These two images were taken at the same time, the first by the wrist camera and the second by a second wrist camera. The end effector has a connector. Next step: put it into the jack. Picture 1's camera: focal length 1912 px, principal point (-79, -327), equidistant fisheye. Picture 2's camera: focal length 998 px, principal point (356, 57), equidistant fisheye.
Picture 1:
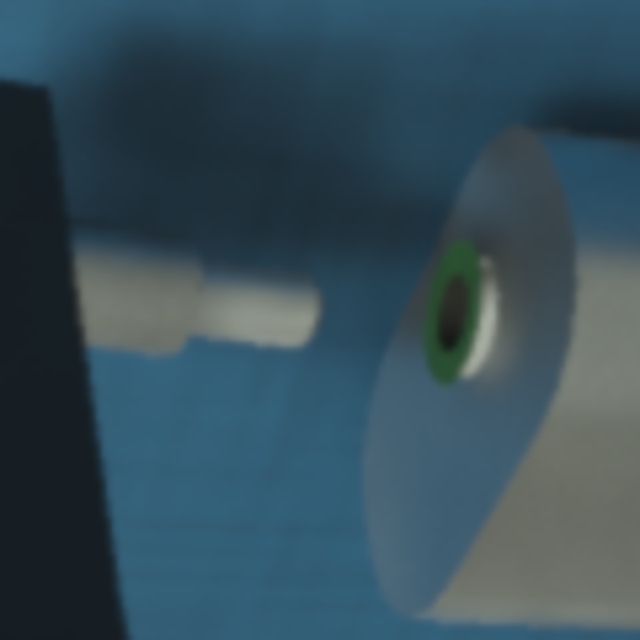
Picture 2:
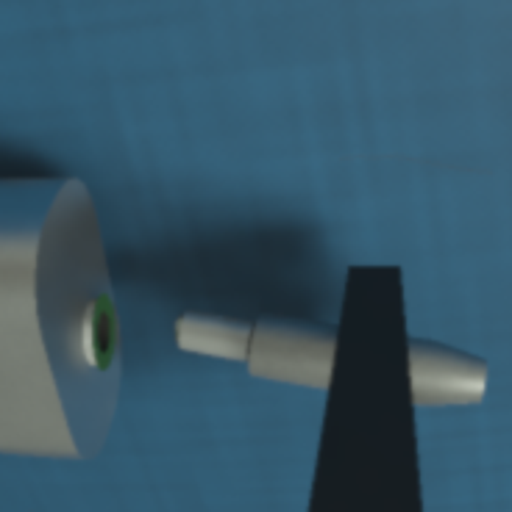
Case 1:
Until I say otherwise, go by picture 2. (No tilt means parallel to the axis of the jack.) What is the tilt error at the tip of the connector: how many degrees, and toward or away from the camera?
2° away from the camera
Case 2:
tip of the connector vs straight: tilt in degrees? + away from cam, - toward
+2°
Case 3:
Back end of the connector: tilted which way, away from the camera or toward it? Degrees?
Toward the camera, 2°
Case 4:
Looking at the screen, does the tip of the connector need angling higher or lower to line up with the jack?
Lower
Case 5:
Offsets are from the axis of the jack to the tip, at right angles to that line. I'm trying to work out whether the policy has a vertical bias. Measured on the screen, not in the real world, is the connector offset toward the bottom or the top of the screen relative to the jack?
Top
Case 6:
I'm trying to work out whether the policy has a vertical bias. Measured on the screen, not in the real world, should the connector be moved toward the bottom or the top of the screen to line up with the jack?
Bottom
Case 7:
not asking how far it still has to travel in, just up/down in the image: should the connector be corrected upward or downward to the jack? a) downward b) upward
a
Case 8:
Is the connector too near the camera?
Yes
